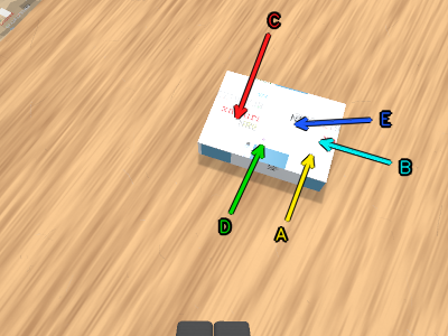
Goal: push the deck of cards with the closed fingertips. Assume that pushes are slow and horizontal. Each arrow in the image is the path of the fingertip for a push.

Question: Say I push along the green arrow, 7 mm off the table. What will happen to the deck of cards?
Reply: It slides along with almost no turn.

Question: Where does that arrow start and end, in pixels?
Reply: From (230, 212) to (261, 146)
